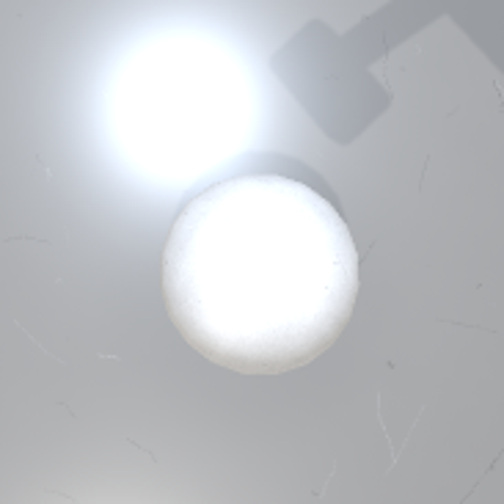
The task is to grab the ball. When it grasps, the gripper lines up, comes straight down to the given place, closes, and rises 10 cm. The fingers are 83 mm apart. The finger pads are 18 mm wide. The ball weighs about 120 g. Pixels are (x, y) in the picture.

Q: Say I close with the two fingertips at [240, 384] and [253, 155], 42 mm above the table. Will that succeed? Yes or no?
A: Yes
